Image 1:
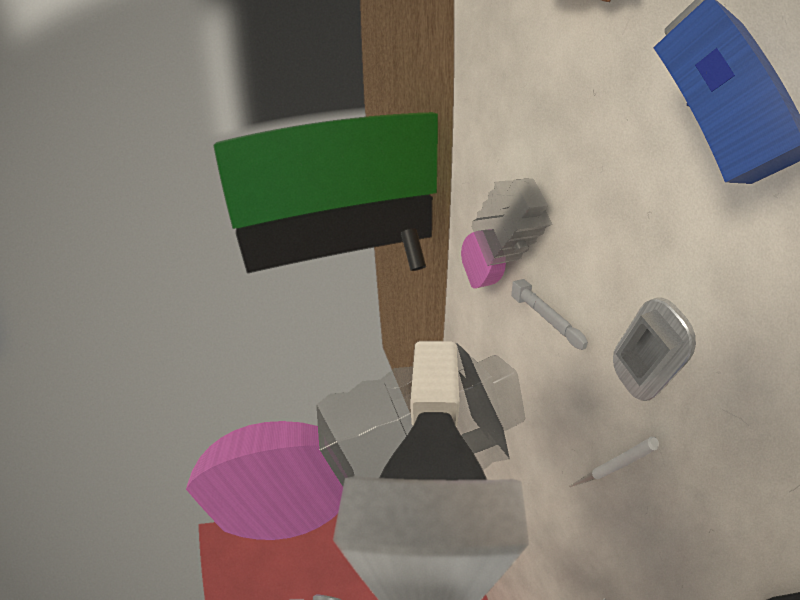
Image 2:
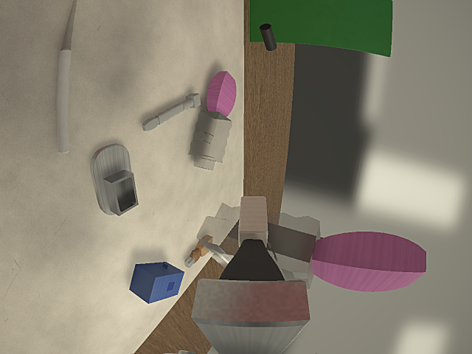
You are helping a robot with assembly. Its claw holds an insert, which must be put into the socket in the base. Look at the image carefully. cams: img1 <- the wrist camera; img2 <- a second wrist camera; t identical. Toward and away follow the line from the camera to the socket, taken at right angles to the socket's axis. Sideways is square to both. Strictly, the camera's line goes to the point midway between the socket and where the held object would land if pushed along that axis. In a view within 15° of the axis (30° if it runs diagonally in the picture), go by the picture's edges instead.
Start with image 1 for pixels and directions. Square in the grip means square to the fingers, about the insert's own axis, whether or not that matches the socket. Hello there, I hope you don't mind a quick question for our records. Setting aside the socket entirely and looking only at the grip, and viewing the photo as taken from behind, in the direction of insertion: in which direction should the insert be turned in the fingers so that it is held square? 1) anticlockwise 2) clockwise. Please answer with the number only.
2
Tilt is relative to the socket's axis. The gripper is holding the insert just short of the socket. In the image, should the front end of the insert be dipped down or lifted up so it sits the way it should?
down
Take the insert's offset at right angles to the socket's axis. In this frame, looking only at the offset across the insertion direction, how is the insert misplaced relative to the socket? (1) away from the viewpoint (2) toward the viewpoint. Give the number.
2
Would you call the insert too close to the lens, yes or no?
Yes
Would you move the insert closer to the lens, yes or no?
No
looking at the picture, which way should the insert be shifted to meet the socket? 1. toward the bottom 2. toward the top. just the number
1
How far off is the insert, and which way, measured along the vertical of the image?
6.2 mm toward the top
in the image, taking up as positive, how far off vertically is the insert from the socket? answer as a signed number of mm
+6.2 mm
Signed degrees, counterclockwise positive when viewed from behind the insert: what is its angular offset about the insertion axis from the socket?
+29
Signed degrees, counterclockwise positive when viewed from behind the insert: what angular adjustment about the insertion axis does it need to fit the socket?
-29
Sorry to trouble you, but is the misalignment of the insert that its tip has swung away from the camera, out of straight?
No
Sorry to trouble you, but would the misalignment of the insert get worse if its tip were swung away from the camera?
No
